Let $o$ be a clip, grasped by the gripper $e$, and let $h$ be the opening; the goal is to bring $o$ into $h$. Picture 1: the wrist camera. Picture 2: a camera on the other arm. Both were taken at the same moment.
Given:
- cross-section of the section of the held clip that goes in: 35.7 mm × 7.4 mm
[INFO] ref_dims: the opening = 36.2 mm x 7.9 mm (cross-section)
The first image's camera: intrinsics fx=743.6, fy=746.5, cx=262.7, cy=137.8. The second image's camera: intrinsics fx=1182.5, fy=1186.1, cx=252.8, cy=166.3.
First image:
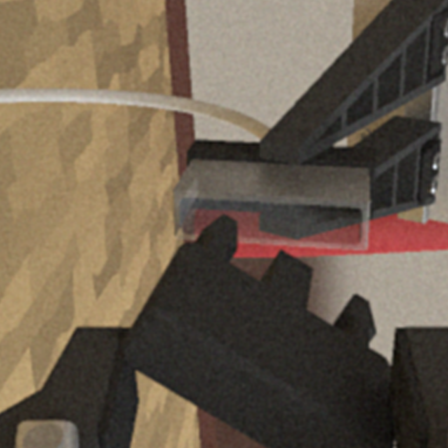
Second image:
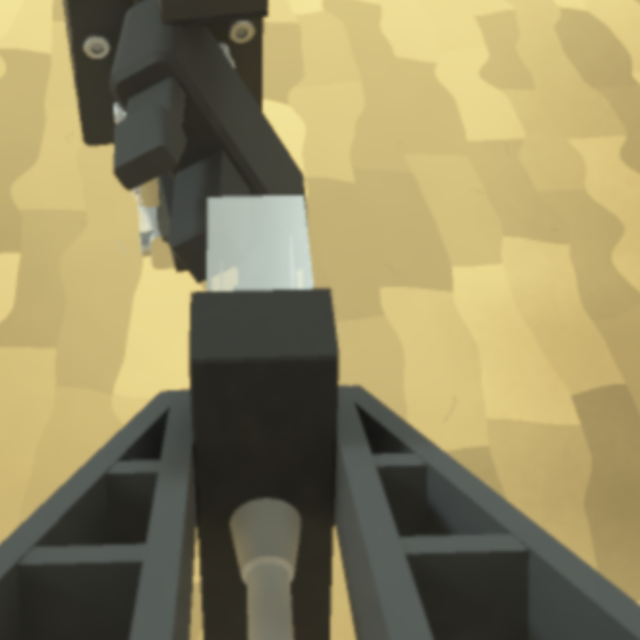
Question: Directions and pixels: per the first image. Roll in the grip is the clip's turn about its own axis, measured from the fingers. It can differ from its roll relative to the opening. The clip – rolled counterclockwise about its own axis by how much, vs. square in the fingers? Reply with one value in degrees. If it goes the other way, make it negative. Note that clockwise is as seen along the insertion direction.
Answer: -30
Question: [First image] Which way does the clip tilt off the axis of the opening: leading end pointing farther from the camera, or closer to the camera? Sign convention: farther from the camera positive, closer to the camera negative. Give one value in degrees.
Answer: 2
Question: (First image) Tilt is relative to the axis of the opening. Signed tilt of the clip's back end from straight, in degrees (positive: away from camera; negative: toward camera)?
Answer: -2°
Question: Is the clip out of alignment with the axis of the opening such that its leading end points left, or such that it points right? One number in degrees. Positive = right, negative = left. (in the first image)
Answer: 1
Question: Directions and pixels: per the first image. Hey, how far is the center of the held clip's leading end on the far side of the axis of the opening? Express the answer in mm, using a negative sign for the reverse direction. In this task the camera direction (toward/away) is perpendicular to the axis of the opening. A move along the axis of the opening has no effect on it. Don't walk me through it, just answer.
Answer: 5
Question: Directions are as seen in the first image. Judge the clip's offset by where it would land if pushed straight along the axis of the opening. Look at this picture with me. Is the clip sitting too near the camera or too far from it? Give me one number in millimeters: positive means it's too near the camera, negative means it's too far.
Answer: -5 mm
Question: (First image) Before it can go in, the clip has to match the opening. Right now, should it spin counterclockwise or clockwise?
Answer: counterclockwise
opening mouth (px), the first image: (269,220)
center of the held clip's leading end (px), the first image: (287,272)
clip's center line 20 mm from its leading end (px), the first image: (274,327)
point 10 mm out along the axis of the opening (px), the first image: (263,243)
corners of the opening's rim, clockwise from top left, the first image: (178,197), (363,207), (360,245), (179,233)
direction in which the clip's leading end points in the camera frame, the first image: [0.13, -0.27, 0.95]
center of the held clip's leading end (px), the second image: (207,254)
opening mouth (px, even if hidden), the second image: (257,332)
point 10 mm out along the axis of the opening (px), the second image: (255,281)
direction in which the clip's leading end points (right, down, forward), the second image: [-0.01, 0.51, -0.86]
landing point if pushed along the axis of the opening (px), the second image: (207,303)
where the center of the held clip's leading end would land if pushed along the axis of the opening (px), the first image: (291,249)
